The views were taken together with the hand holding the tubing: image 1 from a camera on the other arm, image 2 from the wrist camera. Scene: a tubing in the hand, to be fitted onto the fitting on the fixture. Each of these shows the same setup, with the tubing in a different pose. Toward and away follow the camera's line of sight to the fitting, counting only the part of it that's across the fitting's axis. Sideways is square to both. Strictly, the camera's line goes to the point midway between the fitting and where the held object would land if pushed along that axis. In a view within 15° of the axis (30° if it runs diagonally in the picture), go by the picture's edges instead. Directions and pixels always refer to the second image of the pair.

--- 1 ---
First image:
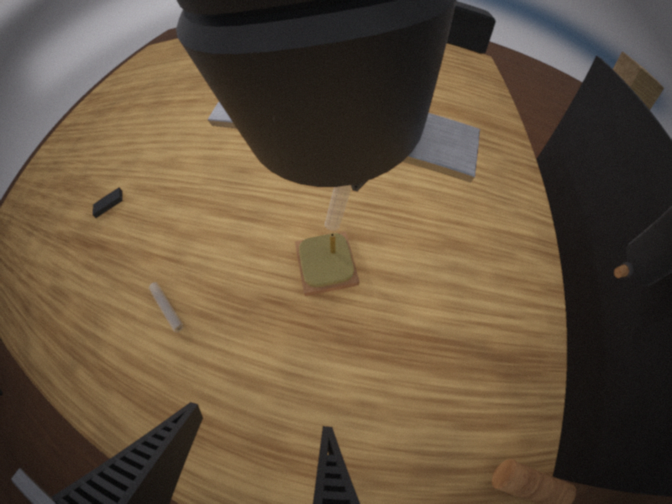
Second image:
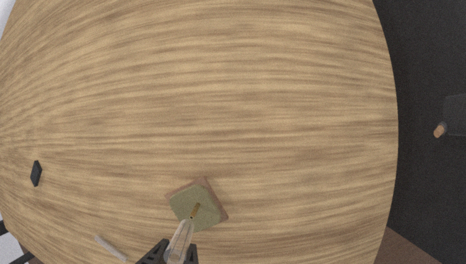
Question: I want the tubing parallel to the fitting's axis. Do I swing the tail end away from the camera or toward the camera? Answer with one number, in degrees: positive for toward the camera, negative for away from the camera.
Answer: -15.7
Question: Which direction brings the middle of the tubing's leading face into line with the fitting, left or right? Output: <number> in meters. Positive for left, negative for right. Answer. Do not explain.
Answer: -0.0002
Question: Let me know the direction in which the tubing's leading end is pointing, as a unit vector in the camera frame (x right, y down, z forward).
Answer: [-0.13, 0.21, 0.97]

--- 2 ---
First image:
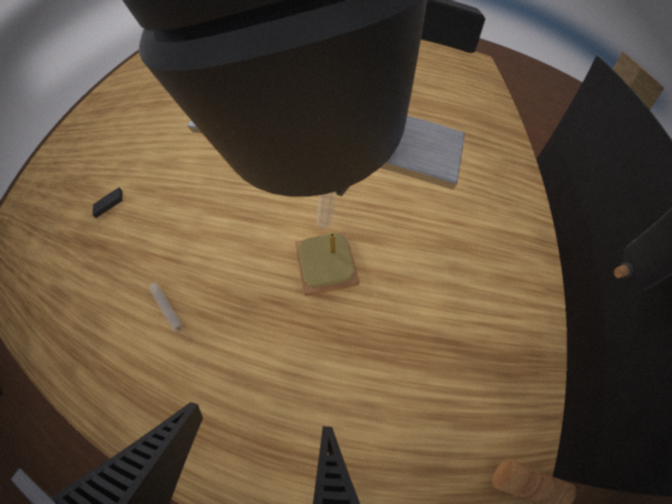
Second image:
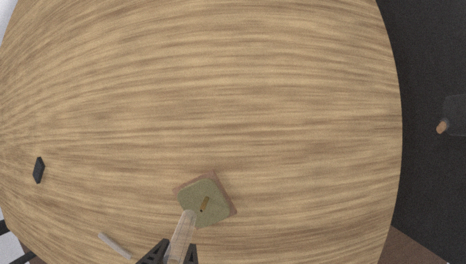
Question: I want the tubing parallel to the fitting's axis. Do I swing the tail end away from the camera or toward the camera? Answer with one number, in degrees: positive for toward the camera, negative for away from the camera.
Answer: -3.9
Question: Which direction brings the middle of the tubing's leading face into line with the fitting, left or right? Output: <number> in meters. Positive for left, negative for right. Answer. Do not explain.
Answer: -0.0061
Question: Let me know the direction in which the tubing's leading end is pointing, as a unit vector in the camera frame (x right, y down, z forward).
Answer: [-0.08, 0.01, 1.00]
